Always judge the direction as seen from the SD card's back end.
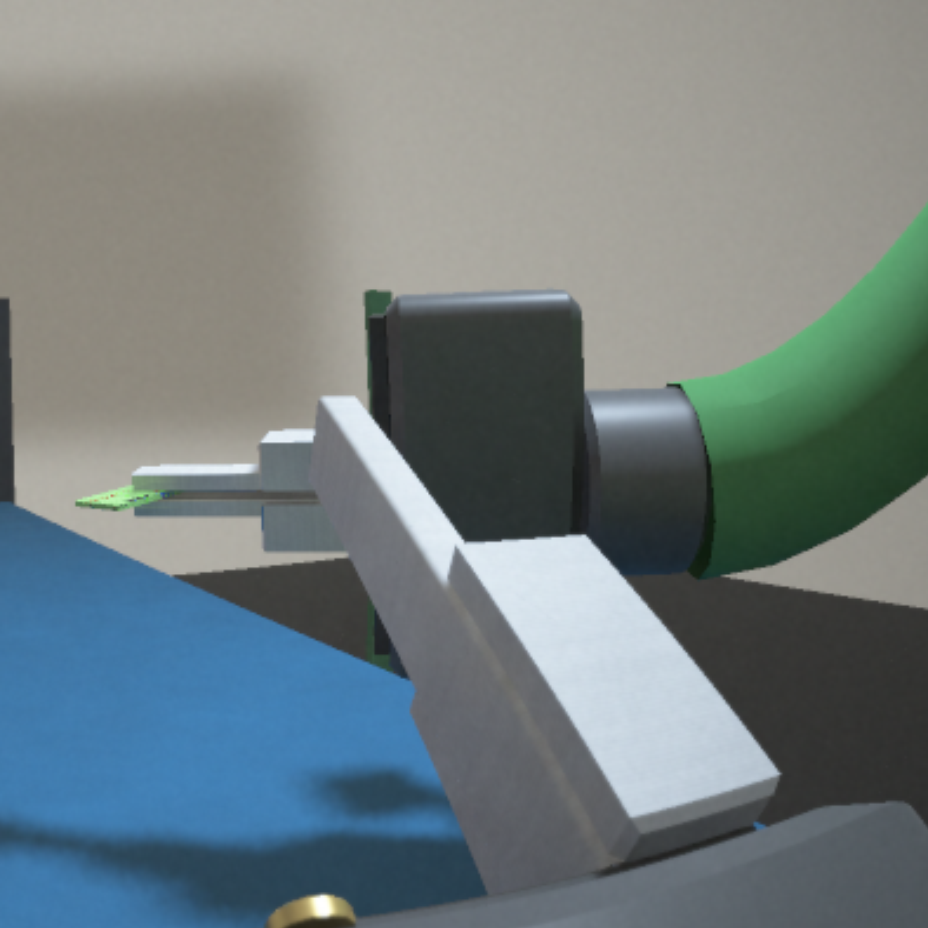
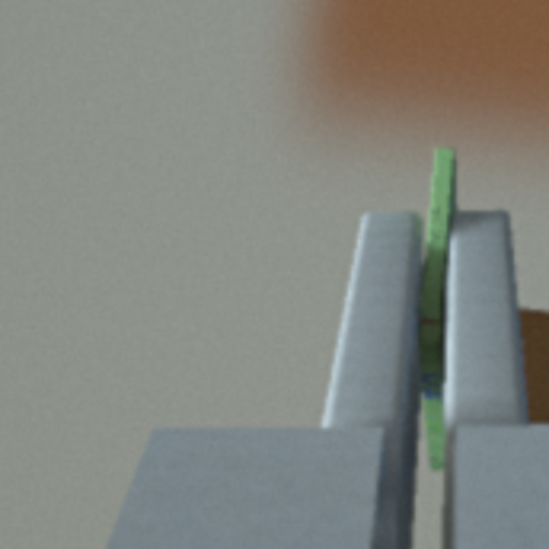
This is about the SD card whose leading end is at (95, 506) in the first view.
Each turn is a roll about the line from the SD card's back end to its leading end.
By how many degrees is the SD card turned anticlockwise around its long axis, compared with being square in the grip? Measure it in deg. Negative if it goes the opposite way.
-4
